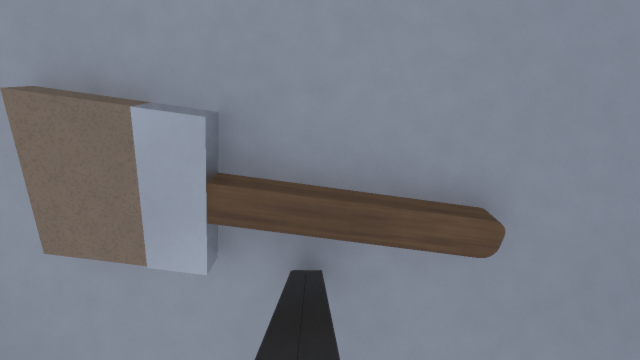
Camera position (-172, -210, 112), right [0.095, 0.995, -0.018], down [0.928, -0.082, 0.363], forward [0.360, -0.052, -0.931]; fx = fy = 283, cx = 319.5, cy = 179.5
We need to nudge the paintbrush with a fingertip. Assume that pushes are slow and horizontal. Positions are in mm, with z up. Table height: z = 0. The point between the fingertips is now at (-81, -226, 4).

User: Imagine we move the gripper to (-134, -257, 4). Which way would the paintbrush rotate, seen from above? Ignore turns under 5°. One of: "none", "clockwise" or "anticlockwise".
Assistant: anticlockwise
